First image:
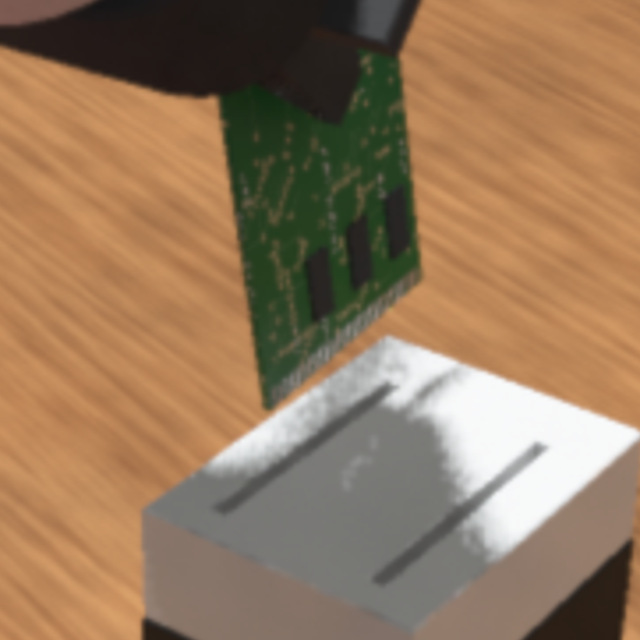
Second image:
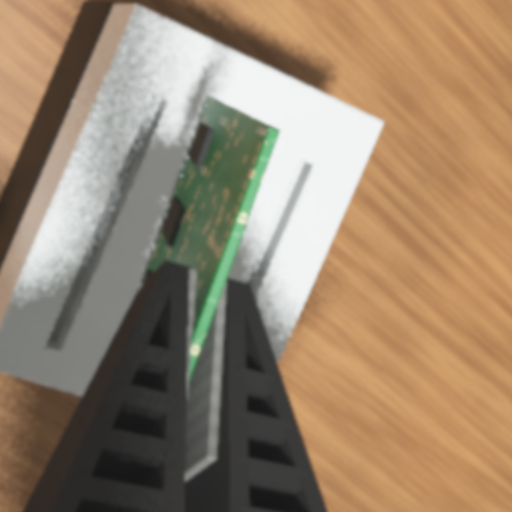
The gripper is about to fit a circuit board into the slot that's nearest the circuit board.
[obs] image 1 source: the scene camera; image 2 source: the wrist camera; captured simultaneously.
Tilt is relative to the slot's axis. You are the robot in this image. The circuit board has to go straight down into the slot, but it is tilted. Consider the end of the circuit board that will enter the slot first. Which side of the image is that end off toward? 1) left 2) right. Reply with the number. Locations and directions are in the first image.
2
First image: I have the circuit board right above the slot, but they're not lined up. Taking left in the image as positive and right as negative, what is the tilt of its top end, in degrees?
7.6°
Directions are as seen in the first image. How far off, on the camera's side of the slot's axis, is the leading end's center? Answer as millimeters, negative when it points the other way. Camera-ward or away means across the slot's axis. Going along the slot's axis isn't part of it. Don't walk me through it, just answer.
-1.0
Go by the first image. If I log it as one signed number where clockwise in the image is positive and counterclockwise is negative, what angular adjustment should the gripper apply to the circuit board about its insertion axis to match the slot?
4.2°
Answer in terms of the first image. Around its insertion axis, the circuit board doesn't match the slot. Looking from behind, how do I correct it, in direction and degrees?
Clockwise by 4.2°
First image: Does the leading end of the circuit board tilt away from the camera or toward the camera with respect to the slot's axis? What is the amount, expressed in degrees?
Toward, 3.0 deg
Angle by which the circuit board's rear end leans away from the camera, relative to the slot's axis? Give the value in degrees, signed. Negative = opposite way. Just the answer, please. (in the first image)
3.0
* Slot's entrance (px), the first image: [309, 444]
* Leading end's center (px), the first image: [346, 343]
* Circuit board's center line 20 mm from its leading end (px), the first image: [334, 248]
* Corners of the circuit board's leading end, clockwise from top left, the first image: [265, 409], [414, 281], [421, 282], [272, 410]
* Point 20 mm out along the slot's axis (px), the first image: [311, 356]
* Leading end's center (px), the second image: [160, 235]
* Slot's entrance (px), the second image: [107, 224]
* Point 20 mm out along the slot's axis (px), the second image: [125, 246]
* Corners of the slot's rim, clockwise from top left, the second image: [154, 94], [168, 100], [60, 351], [45, 347]
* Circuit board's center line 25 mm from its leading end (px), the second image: [173, 266]
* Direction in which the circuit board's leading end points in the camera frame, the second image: [-0.20, -0.16, 0.97]
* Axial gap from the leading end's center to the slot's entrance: 22.6 mm
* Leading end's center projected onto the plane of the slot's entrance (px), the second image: [136, 211]
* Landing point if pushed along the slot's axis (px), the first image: [343, 441]
